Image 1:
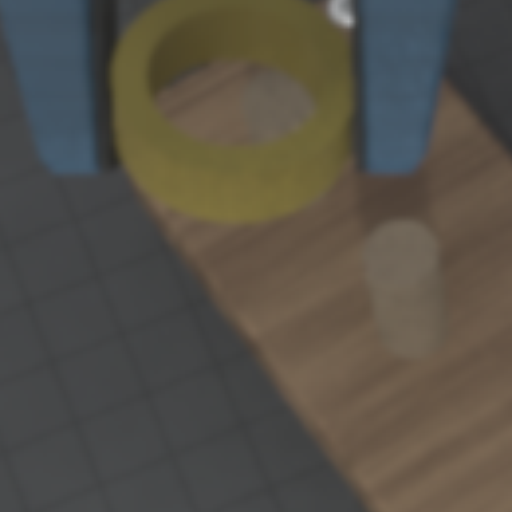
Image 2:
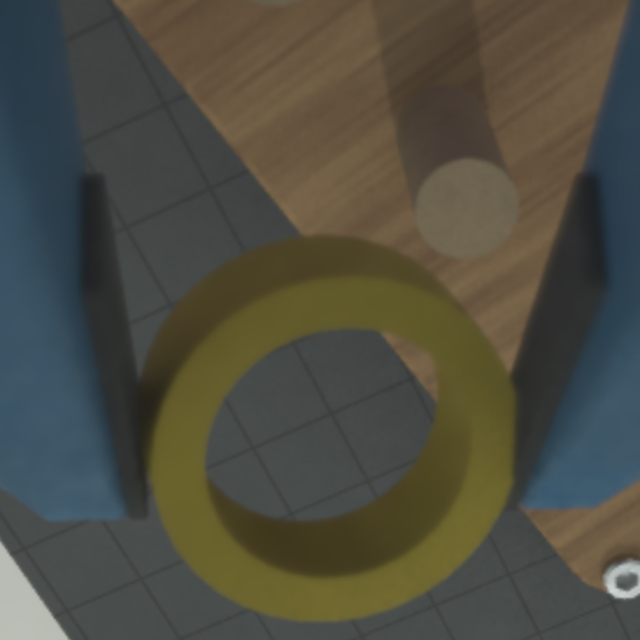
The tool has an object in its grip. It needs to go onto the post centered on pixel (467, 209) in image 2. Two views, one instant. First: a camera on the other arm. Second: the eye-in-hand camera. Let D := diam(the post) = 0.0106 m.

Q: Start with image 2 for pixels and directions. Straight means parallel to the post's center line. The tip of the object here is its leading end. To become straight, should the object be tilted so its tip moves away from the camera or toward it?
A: It should be tilted so its tip moves toward the camera.
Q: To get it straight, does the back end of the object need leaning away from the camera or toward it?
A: Away from the camera
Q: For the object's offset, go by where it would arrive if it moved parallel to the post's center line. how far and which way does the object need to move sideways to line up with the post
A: 17.3 mm right
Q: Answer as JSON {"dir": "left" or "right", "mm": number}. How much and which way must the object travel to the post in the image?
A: {"dir": "right", "mm": 17.3}
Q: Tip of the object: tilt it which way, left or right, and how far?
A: 10° to the right
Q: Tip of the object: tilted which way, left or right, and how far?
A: 10° to the left
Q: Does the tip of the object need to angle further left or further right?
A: Further right
